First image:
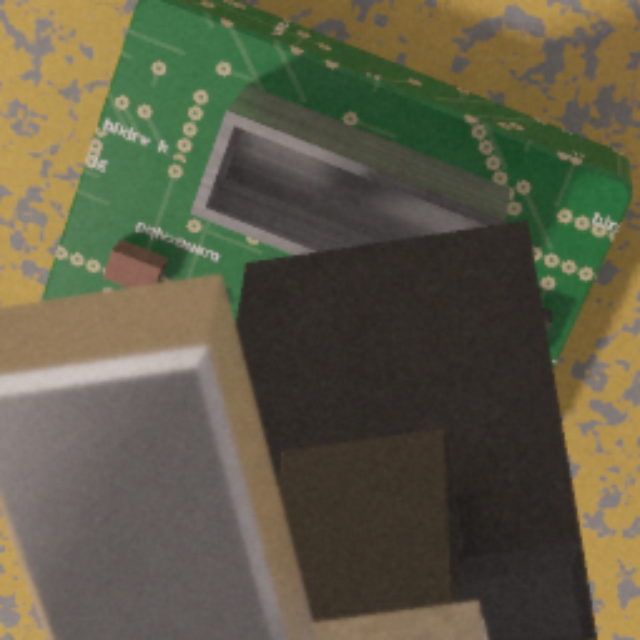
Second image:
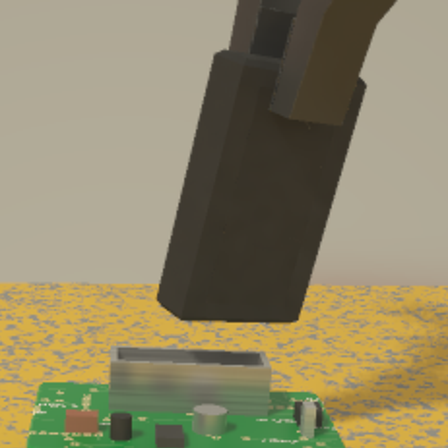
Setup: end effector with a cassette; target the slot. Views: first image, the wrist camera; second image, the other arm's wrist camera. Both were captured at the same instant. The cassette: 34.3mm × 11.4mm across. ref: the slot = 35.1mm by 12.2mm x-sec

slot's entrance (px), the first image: (345,217)
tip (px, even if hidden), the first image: (393,275)
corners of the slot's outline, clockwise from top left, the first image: (234,125), (489,226), (455,306), (205,207)
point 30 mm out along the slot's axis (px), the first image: (302,315)
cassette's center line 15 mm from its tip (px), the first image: (394,344)
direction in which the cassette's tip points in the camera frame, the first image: [0.00, -0.43, 0.90]
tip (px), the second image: (226,315)
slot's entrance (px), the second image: (189,356)
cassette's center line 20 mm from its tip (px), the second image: (248,234)
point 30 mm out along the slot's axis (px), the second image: (197,232)
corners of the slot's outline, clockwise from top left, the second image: (116,347), (259,353), (264,366), (116,360)
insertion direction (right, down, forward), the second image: [-0.04, 0.93, 0.36]
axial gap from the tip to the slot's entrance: 10.6 mm
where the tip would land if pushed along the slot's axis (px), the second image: (223,358)
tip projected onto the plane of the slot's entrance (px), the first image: (404,242)
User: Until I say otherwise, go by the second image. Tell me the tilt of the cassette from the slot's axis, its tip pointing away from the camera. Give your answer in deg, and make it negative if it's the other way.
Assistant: 4
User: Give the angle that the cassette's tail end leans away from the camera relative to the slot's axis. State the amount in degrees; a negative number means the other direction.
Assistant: -4
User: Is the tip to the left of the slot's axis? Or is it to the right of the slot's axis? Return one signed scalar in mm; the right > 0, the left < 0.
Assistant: 8.3
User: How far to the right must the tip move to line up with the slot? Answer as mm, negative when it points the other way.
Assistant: -8.3
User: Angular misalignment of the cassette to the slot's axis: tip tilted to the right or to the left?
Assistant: left
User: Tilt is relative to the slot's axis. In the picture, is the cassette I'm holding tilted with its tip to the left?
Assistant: Yes
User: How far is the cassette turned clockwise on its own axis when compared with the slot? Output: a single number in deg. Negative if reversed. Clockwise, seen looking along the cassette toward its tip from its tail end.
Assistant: -30
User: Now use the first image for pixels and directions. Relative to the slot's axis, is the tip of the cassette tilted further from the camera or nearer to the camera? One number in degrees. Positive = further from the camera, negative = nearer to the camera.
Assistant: -5
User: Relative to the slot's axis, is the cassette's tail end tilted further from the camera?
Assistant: yes
